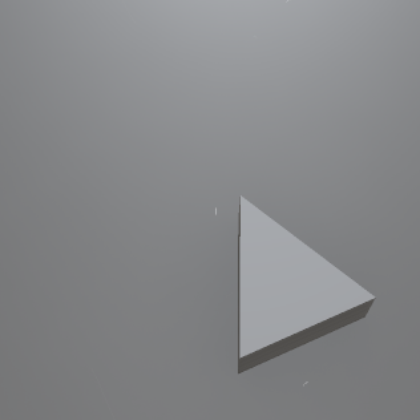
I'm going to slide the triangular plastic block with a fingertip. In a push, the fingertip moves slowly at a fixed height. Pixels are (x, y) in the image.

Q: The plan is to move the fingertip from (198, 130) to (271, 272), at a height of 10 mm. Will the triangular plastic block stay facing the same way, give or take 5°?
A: Yes.

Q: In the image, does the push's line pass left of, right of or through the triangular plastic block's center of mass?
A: Through it

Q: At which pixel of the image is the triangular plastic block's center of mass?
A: (282, 291)

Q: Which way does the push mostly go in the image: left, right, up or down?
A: down
